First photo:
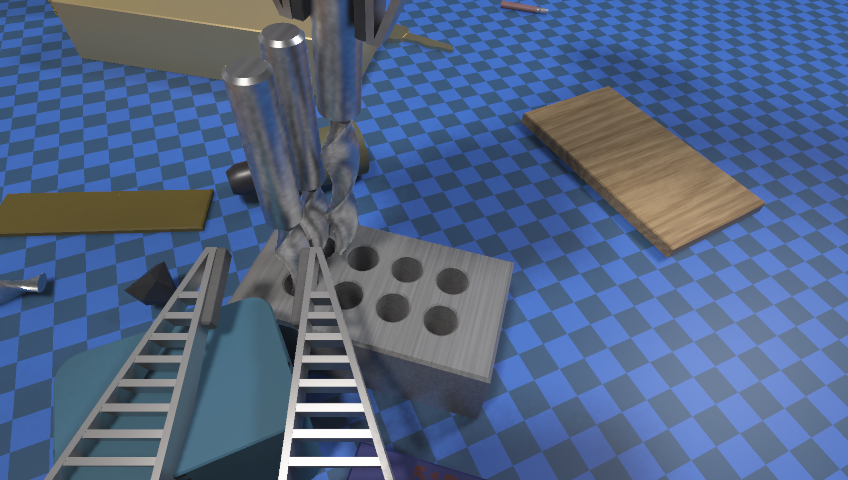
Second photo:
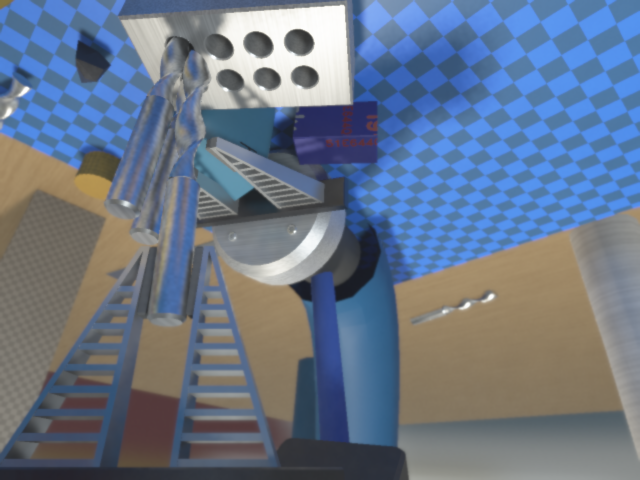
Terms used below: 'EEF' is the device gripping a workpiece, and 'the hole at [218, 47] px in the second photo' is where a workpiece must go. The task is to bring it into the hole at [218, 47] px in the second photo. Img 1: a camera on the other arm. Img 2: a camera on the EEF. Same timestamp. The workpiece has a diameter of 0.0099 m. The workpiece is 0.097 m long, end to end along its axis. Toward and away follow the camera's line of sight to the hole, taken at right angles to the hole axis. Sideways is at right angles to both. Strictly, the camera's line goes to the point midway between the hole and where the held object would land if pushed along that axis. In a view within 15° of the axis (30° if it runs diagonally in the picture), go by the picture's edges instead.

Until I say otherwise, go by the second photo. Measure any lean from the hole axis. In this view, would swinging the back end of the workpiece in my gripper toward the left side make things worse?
No
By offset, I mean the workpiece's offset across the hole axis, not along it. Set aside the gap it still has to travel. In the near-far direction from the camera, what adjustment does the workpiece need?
Move it nearer the camera.
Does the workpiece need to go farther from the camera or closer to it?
Closer to the camera, by 4.1 mm.
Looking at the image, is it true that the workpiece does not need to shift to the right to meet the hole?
No
